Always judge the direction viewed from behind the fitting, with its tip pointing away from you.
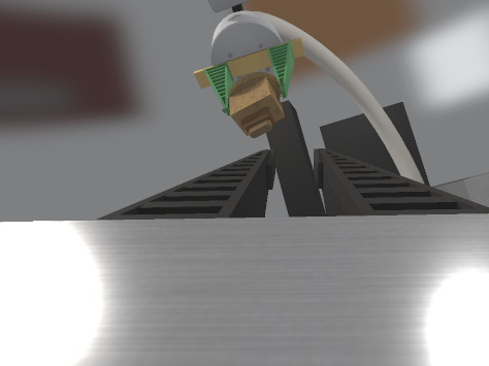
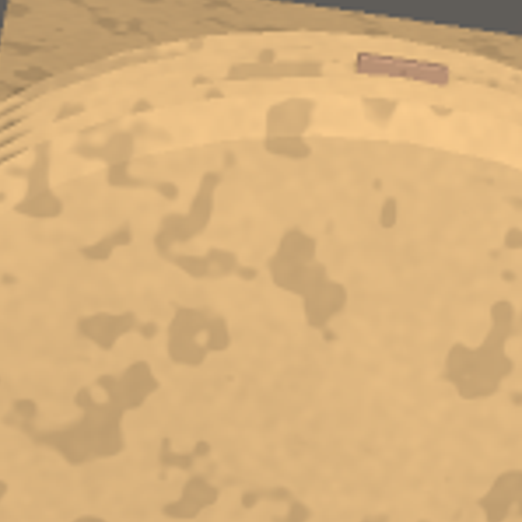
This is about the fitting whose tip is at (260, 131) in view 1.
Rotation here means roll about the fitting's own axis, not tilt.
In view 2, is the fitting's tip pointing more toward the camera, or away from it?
Away

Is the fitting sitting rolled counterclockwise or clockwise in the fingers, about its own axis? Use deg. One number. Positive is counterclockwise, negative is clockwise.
-12
